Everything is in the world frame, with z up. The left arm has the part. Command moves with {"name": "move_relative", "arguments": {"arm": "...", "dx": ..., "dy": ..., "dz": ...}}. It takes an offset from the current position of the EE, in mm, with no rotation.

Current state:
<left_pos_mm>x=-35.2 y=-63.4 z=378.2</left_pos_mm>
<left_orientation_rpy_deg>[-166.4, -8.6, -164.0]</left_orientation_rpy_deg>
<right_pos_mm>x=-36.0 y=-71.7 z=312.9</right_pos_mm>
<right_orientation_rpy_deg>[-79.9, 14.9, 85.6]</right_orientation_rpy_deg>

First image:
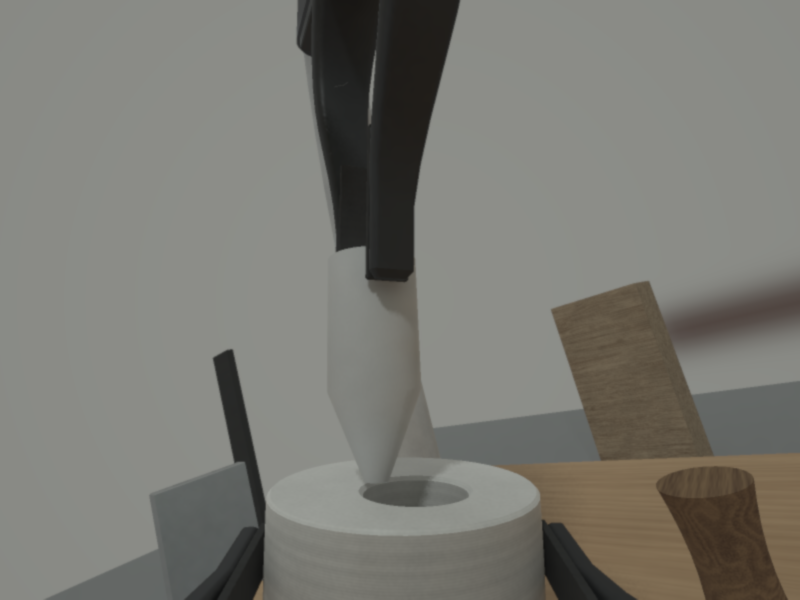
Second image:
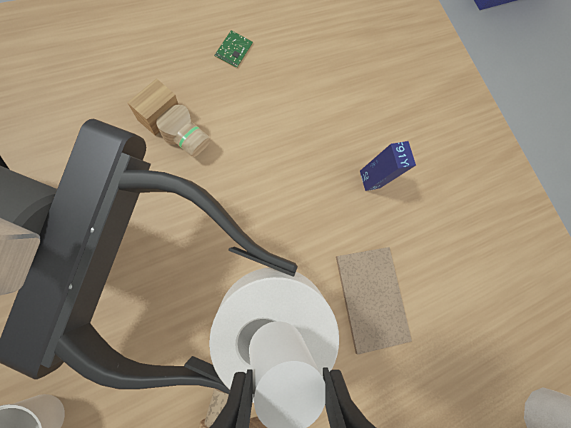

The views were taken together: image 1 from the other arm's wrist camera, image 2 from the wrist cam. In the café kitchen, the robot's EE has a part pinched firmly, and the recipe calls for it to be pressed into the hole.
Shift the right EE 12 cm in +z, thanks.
{"name": "move_relative", "arguments": {"arm": "right", "dx": 0.0, "dy": 0.0, "dz": 120.0}}
